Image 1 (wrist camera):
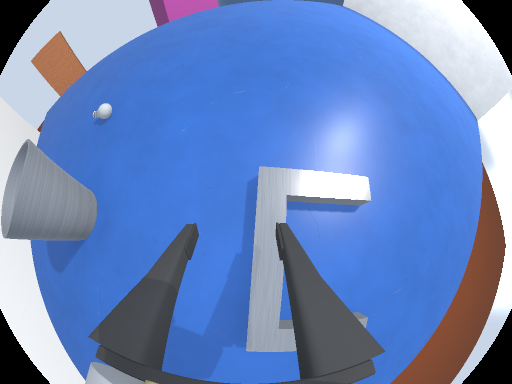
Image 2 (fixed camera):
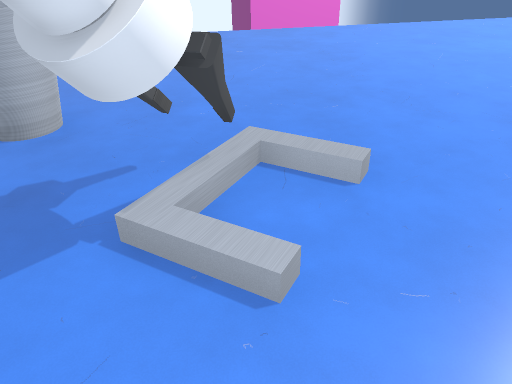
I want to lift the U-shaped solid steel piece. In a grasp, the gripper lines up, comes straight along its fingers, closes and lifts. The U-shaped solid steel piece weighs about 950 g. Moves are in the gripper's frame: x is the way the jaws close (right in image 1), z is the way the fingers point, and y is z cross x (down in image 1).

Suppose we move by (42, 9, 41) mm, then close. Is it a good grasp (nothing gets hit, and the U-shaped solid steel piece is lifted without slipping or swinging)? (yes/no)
no

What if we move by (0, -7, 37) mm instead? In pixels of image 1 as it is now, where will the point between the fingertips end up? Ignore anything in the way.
(238, 188)

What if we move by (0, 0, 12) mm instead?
(237, 217)

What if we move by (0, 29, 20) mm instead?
(240, 241)

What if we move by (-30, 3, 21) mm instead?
(196, 213)
